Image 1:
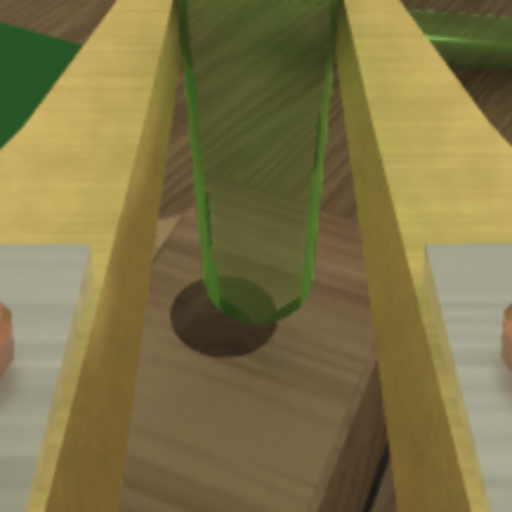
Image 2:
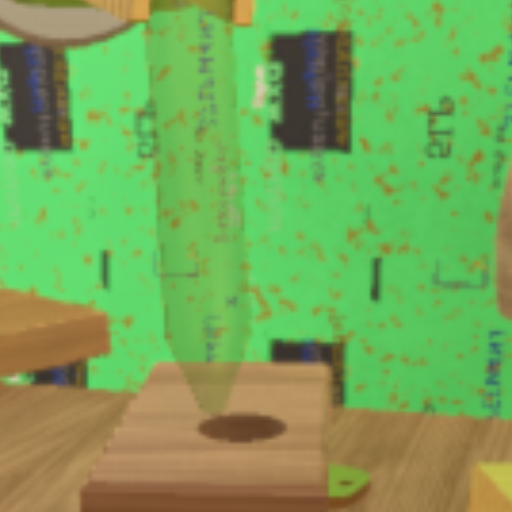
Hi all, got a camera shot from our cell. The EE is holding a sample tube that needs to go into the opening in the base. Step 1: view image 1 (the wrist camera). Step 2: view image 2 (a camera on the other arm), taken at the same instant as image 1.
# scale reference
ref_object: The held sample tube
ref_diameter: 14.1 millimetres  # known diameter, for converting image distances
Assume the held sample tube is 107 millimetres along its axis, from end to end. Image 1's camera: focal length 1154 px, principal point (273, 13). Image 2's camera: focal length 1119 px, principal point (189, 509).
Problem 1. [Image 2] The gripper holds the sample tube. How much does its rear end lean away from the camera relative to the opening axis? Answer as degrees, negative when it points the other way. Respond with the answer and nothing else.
+21
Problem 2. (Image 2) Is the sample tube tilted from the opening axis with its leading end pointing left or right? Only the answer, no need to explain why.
right
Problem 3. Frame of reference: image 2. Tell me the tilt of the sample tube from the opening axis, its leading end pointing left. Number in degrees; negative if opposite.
-3
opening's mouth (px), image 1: (224, 315)
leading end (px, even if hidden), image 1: (258, 309)
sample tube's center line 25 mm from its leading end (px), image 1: (258, 228)
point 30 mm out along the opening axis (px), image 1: (233, 146)
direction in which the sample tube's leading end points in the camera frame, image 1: [-0.01, 0.59, 0.81]
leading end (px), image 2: (213, 413)
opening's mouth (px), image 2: (242, 427)
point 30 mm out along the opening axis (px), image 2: (240, 239)
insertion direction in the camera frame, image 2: [0.03, 0.93, 0.38]
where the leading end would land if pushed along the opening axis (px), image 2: (213, 428)
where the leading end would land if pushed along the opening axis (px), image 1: (257, 322)
